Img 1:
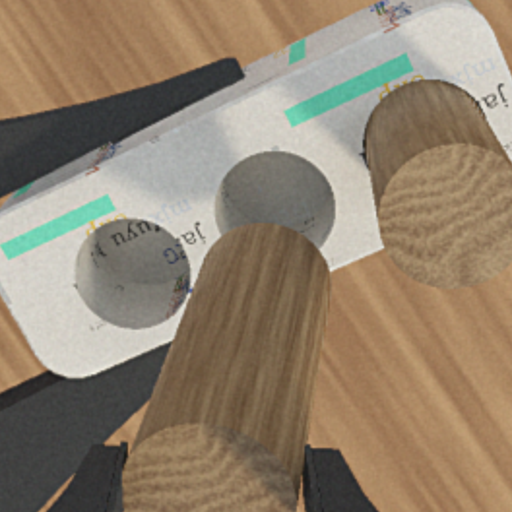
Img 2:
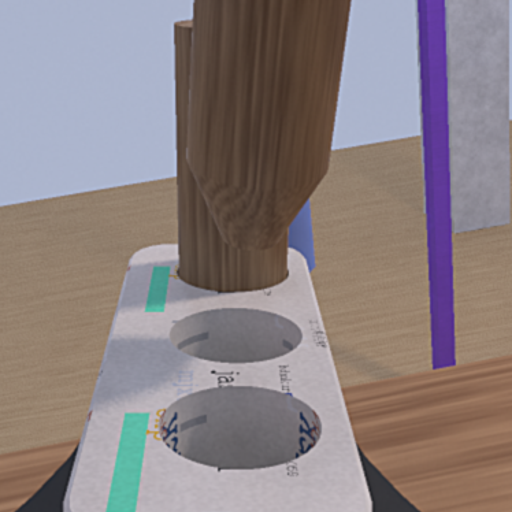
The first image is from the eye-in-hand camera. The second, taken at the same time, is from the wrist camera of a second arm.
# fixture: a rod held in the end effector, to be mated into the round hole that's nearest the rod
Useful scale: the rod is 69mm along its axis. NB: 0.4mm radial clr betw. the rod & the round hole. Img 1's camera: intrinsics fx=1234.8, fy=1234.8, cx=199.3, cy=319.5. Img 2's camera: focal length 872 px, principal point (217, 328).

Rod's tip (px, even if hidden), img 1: (274, 250)
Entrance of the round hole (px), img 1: (274, 210)
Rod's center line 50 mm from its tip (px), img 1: (231, 411)
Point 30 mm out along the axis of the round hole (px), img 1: (269, 265)
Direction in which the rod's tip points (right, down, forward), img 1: [0.16, -0.46, 0.87]
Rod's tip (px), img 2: (250, 238)
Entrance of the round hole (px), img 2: (235, 333)
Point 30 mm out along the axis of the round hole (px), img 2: (237, 148)
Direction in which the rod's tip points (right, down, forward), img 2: [-0.06, 0.85, 0.52]
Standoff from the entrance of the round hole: 16.3 mm
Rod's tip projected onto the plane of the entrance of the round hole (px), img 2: (248, 335)
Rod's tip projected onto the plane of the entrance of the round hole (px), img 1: (276, 221)

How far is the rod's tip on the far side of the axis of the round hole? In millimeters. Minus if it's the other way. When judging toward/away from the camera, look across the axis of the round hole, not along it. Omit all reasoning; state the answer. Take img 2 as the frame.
-0.5

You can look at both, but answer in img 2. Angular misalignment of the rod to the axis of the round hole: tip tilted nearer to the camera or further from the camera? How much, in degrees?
Further, 7°

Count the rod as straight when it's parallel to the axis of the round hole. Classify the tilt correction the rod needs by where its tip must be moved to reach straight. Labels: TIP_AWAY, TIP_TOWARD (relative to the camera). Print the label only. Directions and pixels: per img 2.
TIP_TOWARD

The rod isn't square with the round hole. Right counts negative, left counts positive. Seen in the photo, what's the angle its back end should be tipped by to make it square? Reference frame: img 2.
4°

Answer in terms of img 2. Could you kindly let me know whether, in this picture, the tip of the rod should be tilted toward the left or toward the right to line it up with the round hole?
The tip should be tilted toward the right.
